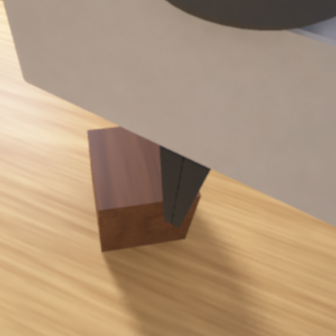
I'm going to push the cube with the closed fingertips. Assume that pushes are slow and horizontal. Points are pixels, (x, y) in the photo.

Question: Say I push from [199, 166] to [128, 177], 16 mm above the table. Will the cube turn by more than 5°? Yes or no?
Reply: Yes
